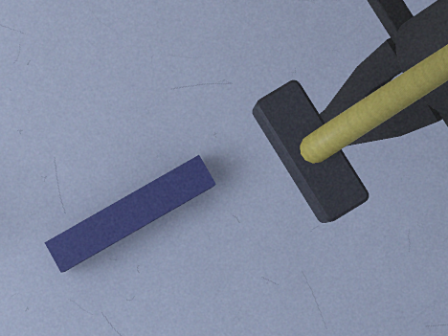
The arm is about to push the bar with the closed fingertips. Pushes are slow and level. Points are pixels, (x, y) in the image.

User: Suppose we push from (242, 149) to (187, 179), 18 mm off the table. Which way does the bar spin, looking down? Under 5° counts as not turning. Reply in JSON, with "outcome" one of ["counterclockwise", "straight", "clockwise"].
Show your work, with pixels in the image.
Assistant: In the image, it goes mostly left.
The center of mass is at (131, 213).
The push's line passes through the center of mass.
Pushing left, through the center of mass, slides it with almost no turn.
Answer: {"outcome": "straight"}
